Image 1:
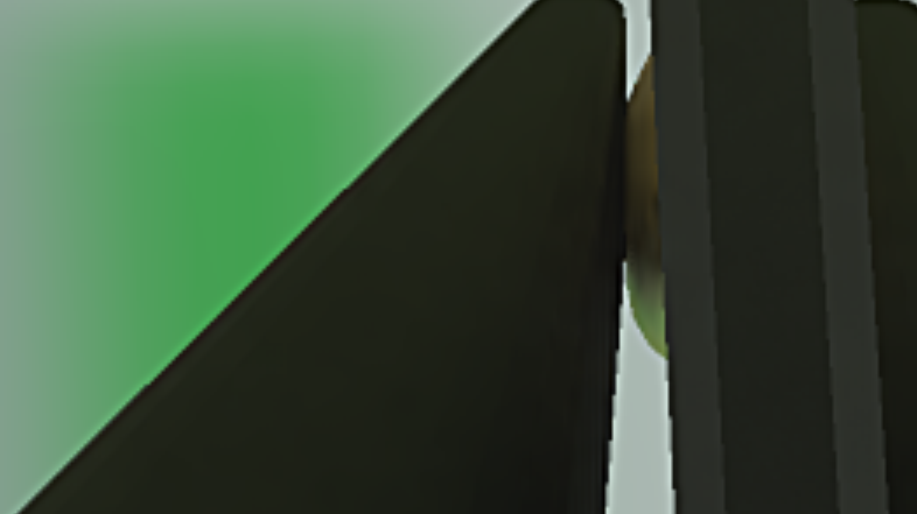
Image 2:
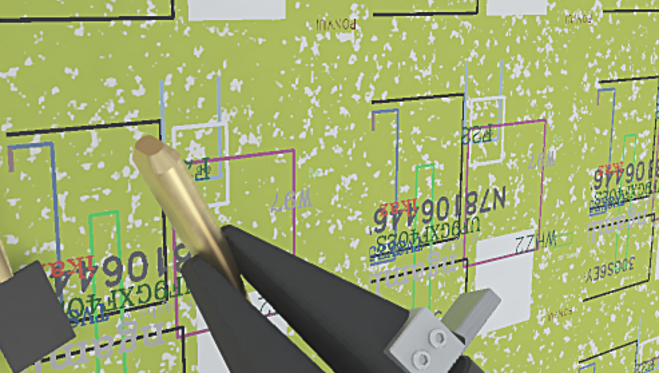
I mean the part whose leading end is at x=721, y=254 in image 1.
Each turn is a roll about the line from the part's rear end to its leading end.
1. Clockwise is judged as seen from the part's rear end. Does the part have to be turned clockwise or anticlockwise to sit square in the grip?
Clockwise
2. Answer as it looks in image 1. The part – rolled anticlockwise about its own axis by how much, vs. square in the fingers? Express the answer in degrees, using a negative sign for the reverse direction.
+5
